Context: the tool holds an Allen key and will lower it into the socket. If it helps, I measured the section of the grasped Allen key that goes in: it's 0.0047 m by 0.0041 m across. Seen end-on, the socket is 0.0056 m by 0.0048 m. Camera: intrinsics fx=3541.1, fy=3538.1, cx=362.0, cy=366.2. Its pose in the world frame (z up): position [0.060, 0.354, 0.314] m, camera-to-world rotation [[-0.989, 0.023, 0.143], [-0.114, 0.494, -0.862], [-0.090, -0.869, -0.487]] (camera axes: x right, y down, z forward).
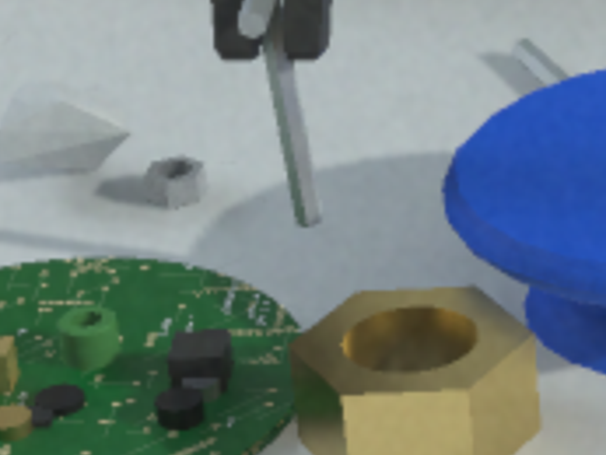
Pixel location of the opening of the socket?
(86, 319)
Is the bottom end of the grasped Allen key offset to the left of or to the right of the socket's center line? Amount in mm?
38 mm right
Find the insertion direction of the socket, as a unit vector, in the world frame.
[0.00, 0.00, -1.00]
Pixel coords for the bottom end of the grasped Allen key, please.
(310, 222)
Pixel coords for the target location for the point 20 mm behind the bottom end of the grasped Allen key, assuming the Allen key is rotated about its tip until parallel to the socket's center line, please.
(297, 111)
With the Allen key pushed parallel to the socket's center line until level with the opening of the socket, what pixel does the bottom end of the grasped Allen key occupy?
(311, 234)
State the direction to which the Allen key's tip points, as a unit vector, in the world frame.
[-0.07, -0.01, -1.00]
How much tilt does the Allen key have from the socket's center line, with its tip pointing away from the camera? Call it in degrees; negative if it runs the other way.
-1
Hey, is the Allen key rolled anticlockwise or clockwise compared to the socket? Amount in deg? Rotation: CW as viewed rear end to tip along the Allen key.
Can't tell exactly from this view: somewhere between 15° clockwise and 42° anticlockwise. I'd look again from closer, or from another side.
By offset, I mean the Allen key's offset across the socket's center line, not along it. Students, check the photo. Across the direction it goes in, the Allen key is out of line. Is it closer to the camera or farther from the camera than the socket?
Farther
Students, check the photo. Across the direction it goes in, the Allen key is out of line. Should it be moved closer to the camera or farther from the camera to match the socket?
Closer
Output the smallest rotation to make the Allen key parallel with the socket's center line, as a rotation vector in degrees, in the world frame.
[0, -4, 0]
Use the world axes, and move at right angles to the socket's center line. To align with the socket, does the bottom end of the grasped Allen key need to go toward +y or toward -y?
+y
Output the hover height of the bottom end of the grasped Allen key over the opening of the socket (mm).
2
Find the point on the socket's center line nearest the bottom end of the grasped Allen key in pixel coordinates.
(84, 306)
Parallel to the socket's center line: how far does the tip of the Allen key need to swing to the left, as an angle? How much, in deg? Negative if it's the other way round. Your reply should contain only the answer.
4
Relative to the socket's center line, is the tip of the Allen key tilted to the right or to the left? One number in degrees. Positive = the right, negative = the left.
4
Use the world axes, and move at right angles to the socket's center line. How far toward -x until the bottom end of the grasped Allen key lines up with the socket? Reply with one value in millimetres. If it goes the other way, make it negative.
-33
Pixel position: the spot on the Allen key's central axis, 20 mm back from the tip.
(289, 112)
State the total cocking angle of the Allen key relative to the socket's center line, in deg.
4
